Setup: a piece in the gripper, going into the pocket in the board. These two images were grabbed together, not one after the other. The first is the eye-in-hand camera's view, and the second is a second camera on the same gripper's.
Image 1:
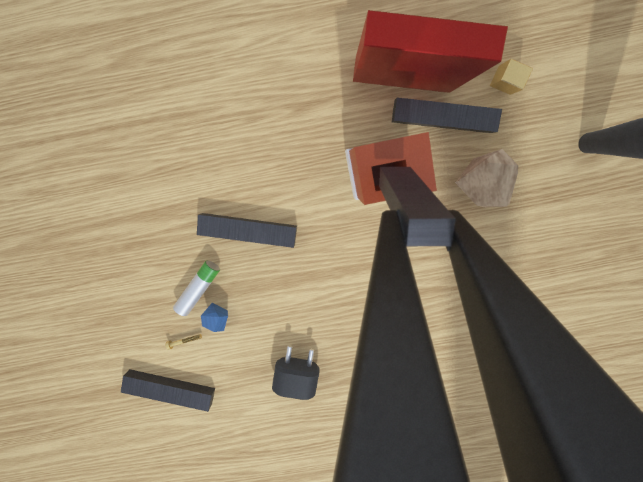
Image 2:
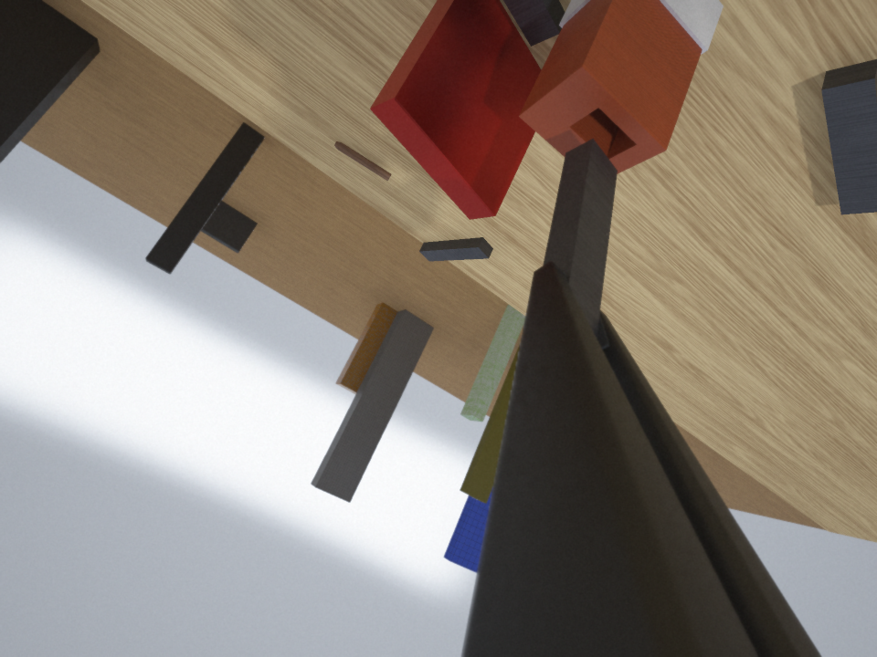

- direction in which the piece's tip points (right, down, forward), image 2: [0.26, -0.83, 0.49]
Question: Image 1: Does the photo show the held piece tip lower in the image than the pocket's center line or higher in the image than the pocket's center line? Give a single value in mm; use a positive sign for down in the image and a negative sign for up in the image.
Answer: 0.2
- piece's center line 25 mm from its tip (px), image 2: (583, 211)
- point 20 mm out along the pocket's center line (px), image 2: (585, 176)
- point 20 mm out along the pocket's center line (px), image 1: (396, 176)
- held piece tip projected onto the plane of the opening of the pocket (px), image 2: (602, 135)
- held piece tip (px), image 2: (591, 161)
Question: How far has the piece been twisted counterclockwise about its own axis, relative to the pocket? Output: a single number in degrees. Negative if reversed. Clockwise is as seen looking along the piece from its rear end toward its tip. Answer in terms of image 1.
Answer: -10.7
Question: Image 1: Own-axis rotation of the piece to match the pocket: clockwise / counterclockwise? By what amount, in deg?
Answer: 10.7 deg counterclockwise
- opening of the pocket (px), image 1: (390, 175)
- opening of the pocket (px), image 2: (602, 135)
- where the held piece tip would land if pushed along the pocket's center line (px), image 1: (390, 175)
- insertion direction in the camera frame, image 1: [0.01, -0.20, 0.98]
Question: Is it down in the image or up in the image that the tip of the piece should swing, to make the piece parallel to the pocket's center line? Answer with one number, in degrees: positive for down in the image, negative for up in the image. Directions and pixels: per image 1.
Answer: 13.5
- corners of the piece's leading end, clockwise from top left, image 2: (565, 152), (593, 138), (617, 170), (590, 182)
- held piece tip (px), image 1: (394, 176)
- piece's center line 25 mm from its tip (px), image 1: (402, 189)
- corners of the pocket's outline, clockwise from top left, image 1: (371, 166), (405, 159), (409, 184), (375, 191)
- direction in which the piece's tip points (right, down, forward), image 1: [0.01, -0.42, 0.91]
